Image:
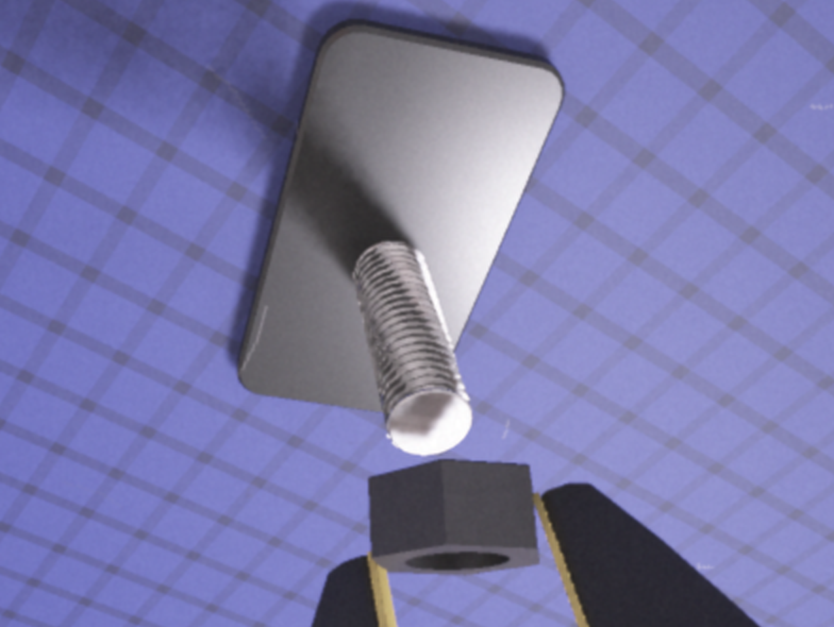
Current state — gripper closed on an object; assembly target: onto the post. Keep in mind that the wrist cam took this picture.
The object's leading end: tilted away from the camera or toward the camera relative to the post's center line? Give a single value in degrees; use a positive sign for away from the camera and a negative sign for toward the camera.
-30

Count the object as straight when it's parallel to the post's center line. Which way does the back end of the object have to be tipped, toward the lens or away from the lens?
Toward the lens

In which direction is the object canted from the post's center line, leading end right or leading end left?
right

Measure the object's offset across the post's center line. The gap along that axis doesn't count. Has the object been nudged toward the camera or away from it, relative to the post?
Toward it

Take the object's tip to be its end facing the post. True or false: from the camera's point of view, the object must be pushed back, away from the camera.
True

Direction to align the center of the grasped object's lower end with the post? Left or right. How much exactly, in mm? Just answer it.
left, 0.8 mm
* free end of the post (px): [429, 424]
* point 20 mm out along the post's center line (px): [458, 531]
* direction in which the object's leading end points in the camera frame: [0.00, -0.96, 0.29]
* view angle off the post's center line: 42°
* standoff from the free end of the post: 12.3 mm
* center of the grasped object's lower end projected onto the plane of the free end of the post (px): [434, 418]
